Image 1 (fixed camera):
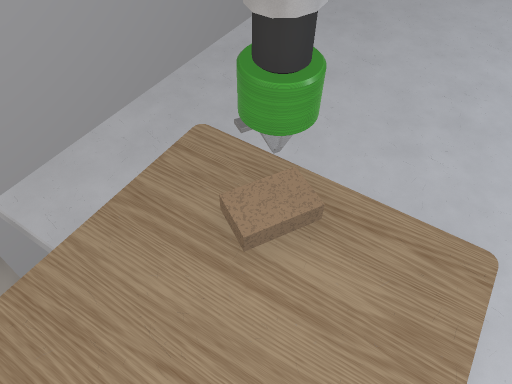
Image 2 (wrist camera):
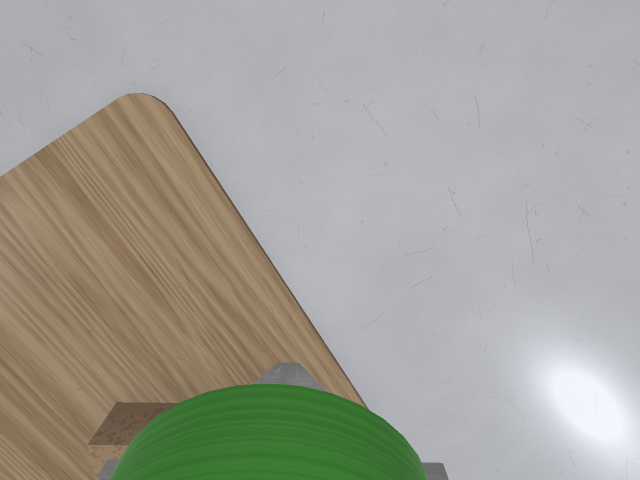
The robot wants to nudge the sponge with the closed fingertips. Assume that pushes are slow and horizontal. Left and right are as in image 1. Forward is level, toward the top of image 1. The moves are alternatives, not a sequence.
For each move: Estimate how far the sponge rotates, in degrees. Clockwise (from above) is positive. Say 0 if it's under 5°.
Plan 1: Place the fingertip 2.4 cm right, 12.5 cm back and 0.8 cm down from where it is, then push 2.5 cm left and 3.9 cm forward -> 0
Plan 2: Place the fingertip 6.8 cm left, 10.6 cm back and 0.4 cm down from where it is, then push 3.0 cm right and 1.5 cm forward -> 0
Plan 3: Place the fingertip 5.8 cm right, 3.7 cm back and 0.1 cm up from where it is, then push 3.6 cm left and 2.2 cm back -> 0
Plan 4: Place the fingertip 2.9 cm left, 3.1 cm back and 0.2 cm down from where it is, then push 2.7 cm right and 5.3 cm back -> 0
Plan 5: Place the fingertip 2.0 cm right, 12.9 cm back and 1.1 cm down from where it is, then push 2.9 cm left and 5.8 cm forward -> 0
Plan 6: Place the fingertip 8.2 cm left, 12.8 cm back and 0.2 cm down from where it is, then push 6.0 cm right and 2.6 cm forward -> -8
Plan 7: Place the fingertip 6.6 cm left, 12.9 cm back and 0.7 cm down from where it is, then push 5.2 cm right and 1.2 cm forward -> -20
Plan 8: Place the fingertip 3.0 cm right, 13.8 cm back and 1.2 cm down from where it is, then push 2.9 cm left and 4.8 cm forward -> 0
